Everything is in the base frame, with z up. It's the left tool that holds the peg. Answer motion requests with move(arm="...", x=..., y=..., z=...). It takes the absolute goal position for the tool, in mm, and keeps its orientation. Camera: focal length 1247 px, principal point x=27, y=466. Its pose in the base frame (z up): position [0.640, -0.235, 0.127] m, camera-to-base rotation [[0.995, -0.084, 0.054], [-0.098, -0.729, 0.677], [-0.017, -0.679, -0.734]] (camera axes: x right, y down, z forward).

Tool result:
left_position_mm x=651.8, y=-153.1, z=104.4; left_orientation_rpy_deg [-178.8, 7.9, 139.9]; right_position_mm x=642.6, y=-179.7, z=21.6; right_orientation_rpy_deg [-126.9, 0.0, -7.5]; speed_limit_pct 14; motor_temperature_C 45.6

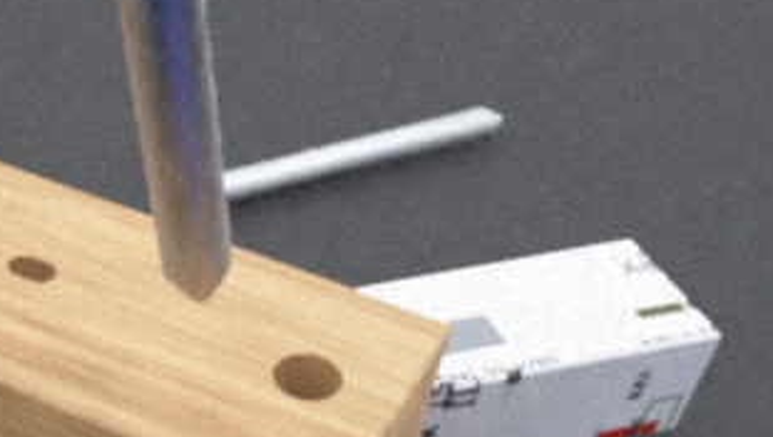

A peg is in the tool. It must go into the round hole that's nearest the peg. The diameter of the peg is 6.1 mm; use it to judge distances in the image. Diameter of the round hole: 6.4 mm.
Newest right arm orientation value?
[-126.9, 0.0, -7.5]
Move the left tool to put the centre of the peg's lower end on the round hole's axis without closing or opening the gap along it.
move(arm="left", x=661.8, y=-156.2, z=104.4)
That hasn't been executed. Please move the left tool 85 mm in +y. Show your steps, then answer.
Now at x=651.8, y=-153.1, z=104.4
Move by x=0.0, y=85.0, z=0.0
x: 651.8 + 0.0 = 651.8
y: -153.1 + 85.0 = -68.1
z: 104.4 + 0.0 = 104.4
Answer: move(arm="left", x=651.8, y=-68.1, z=104.4)
